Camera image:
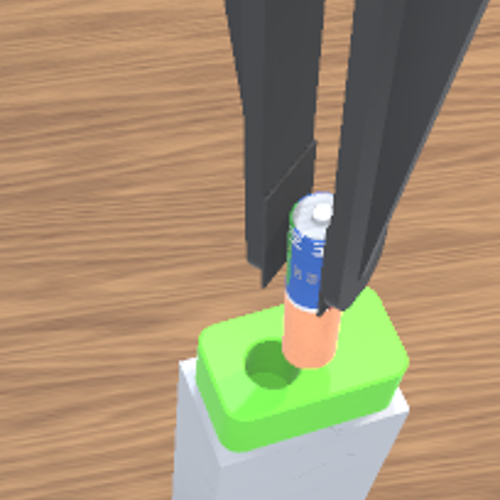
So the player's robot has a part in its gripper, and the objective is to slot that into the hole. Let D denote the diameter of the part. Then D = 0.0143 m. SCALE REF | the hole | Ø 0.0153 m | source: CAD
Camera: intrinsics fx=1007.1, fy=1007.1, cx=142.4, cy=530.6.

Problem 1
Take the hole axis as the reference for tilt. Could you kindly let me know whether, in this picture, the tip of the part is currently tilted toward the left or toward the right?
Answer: The tip is tilted toward the right.
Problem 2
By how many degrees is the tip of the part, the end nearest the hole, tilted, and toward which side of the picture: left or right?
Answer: 5° to the right
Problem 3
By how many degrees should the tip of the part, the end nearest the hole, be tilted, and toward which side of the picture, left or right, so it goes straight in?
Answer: 5° to the left
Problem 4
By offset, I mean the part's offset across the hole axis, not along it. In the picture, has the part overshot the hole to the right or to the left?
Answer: It has overshot to the right.
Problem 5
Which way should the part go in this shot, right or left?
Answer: It should go left.
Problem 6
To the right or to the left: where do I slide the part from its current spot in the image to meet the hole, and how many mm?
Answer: To the left, 8.4 mm
